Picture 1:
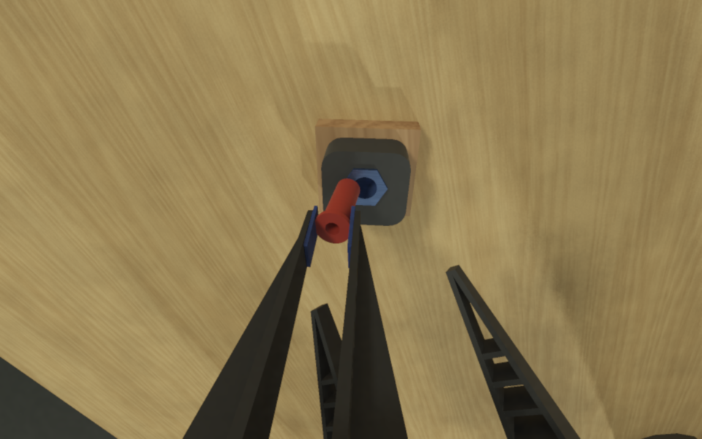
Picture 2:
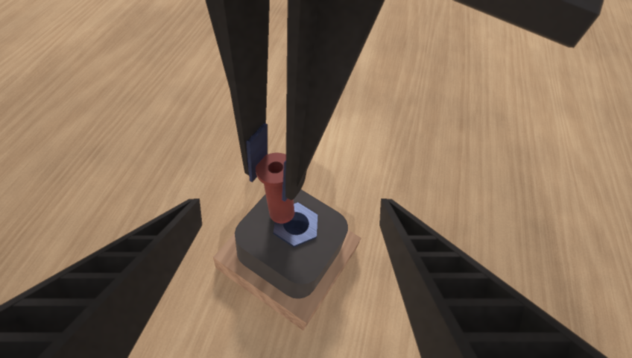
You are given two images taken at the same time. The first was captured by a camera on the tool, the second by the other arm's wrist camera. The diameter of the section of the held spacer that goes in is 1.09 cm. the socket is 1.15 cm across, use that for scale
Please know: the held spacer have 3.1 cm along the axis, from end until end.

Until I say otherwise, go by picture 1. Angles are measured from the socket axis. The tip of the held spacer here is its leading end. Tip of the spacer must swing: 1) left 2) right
1

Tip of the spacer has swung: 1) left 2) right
2

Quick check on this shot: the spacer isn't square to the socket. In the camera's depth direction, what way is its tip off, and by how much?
Toward the camera, 2°

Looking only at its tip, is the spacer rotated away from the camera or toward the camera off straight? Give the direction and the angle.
Toward the camera, 2°

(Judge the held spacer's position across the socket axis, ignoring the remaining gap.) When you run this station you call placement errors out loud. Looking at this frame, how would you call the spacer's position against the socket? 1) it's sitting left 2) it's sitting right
1
